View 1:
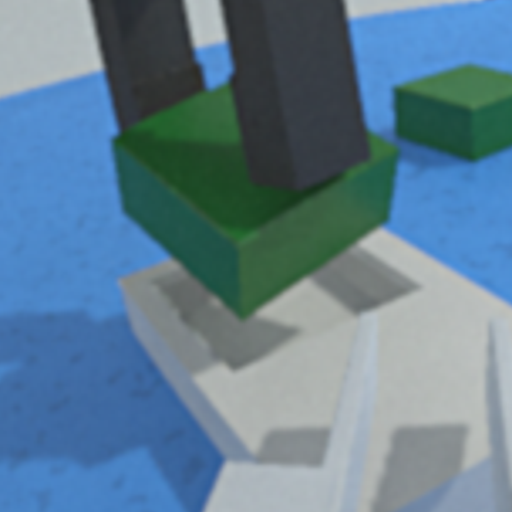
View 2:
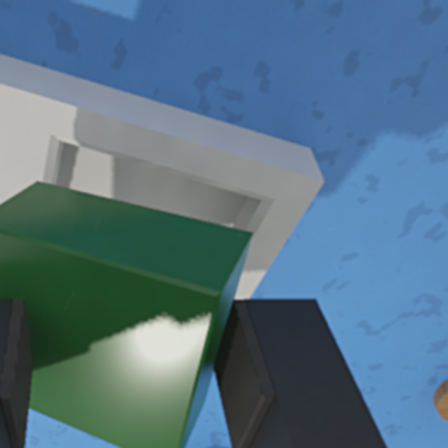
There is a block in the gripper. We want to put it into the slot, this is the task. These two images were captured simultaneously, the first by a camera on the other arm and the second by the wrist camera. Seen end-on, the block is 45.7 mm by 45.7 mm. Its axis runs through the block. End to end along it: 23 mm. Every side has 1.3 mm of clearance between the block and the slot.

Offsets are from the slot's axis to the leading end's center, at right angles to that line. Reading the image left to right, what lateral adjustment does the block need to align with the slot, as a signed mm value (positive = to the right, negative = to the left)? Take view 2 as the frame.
-0.6 mm
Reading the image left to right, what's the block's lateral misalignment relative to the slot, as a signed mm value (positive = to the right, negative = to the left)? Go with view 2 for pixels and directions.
+0.6 mm
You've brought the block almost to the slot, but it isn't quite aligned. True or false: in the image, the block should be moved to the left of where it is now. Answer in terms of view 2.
True
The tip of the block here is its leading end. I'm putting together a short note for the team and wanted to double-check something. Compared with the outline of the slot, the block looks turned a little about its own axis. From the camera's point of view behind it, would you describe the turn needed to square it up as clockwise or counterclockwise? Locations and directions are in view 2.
Clockwise
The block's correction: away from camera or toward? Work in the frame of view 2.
Away from the camera.
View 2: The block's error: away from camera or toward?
Toward the camera.
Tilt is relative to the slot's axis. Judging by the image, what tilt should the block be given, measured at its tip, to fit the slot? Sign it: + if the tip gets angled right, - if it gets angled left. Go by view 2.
-19°
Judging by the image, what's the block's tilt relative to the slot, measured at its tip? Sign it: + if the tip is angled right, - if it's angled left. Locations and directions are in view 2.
19°
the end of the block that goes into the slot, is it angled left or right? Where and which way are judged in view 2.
right
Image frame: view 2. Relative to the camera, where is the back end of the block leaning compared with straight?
Toward the camera
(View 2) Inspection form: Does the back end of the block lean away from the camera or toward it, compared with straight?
The back end leans 4° toward the camera.
